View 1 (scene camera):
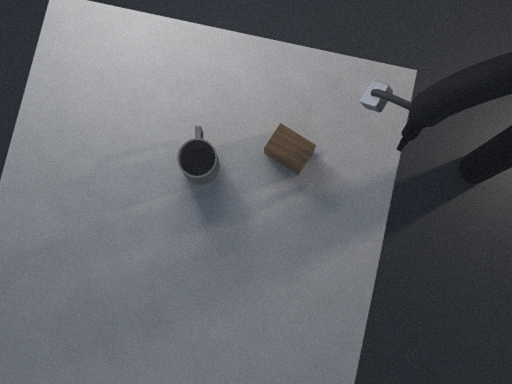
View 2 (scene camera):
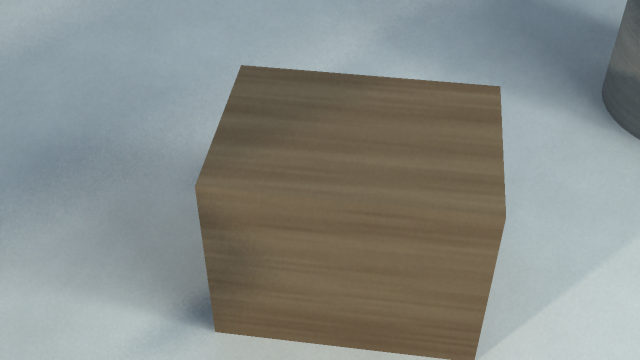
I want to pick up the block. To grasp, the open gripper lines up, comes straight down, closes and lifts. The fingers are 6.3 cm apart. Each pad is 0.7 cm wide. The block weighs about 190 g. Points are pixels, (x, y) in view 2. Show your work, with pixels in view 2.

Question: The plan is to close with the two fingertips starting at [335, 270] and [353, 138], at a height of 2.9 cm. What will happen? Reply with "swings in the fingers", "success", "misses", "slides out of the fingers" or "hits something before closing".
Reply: Way in: a finger hits the block at [325, 185].
Answer: hits something before closing
